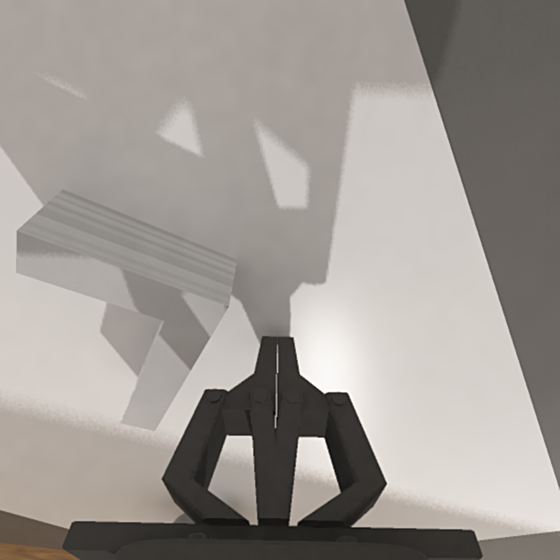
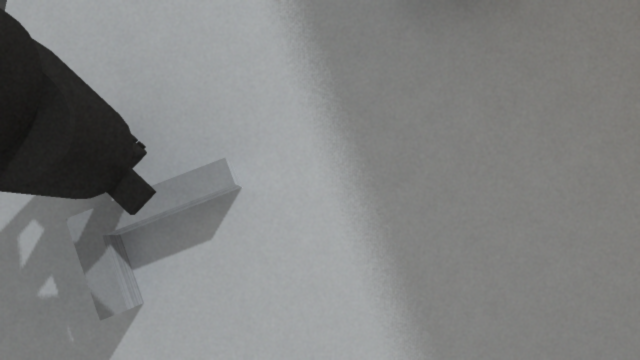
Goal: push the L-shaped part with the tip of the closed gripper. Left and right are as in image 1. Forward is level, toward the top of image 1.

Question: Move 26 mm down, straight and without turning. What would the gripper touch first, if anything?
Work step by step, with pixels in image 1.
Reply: Path of the gripper's tip: (277, 351) to (278, 305)
Height above the table: 5 mm to -21 mm
After 6 mm, a finger hits the table at (277, 326).
Answer: The table

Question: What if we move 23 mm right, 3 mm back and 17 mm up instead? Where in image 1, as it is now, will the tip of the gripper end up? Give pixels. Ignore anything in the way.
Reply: (338, 392)

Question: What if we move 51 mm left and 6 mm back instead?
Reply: (156, 358)

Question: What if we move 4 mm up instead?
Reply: (277, 359)
